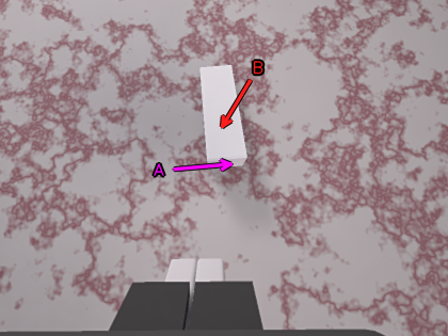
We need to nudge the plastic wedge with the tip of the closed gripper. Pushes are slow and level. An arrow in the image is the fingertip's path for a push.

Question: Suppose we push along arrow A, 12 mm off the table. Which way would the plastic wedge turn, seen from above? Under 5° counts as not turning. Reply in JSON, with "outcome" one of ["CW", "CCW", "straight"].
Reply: {"outcome": "CCW"}
